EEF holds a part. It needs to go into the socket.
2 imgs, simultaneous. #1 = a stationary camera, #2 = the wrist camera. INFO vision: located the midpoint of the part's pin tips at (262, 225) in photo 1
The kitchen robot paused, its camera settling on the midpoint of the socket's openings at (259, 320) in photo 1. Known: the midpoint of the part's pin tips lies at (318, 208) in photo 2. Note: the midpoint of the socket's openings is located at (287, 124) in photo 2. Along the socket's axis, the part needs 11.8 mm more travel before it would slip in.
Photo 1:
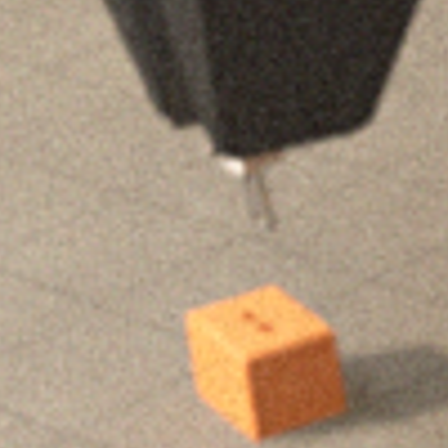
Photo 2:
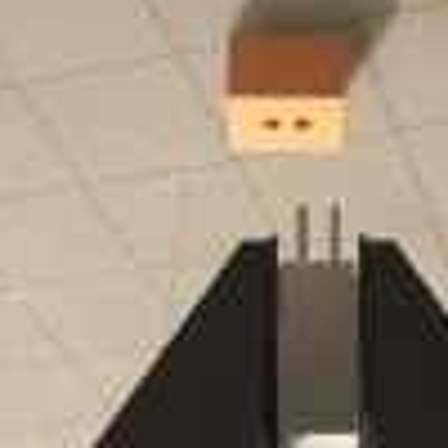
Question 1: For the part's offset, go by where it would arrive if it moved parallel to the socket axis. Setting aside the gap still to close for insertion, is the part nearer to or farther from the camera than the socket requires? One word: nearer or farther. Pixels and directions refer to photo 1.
nearer
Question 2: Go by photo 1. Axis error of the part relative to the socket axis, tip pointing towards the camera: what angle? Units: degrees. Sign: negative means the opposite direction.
-2
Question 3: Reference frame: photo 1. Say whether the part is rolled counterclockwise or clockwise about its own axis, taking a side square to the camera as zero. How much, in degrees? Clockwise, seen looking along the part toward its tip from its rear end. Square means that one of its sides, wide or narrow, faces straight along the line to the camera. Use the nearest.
Hard to tell from this view: probably between 3 degrees counterclockwise and 44 degrees counterclockwise. A closer look or another angle would help.
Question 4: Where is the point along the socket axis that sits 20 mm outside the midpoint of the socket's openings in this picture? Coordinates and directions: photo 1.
(232, 138)
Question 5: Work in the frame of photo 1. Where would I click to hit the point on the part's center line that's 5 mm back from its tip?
(251, 180)
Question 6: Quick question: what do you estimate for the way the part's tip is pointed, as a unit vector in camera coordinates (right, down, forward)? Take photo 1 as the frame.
[0.11, 0.87, 0.48]
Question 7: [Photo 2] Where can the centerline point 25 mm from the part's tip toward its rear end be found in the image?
(318, 423)
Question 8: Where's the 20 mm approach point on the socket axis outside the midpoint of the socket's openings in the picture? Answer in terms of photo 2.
(284, 273)
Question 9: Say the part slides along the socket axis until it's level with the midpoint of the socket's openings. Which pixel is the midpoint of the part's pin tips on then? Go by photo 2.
(318, 123)
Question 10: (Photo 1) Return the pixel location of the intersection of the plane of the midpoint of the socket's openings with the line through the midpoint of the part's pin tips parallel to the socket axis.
(277, 332)
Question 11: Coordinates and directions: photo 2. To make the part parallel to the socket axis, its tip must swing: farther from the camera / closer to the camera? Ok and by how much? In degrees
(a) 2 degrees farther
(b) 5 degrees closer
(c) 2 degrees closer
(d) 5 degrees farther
d
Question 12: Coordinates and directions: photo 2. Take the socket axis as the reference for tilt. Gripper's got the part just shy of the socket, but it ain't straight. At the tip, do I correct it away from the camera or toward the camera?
Away
